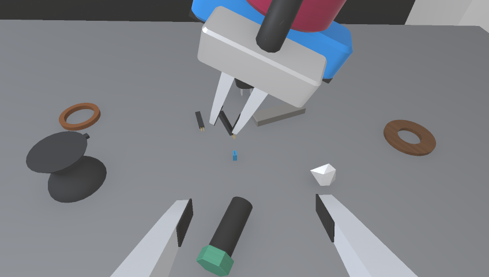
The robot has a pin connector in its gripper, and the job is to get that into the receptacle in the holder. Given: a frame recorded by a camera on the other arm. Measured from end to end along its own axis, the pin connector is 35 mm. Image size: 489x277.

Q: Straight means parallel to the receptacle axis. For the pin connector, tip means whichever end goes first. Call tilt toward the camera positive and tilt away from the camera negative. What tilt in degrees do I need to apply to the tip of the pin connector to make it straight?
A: -6°

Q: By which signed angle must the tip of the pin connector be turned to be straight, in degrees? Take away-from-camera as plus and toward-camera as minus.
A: +6°

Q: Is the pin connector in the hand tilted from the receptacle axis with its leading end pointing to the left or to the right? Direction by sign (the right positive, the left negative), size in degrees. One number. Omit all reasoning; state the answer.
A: +23

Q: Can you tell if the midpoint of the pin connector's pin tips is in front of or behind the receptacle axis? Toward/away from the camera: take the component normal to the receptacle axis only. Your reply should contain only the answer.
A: behind

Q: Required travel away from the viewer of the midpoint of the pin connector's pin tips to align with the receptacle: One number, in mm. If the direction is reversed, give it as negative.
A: -6.5
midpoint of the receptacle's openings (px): (234, 152)
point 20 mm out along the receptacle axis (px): (234, 139)
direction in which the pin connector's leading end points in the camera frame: [0.38, 0.70, 0.61]
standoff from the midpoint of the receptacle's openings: 15.8 mm
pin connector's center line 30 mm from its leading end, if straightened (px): (234, 116)
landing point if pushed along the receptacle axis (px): (234, 148)
